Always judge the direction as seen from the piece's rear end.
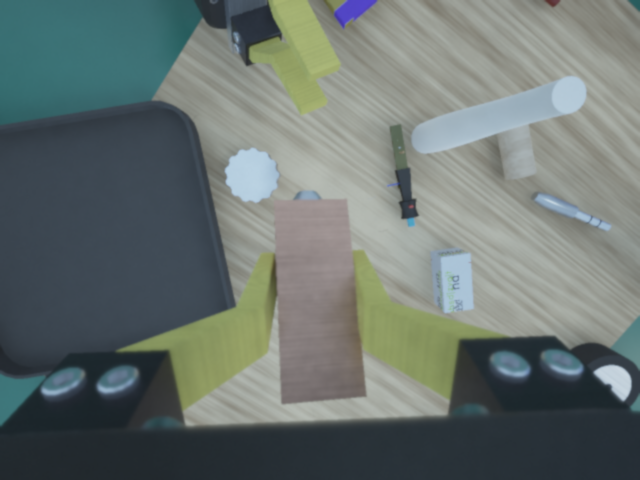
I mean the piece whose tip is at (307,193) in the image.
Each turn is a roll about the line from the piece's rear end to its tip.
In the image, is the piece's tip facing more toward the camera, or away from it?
Away
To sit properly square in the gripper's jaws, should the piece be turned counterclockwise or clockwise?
Counterclockwise
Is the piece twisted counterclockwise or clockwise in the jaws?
Clockwise
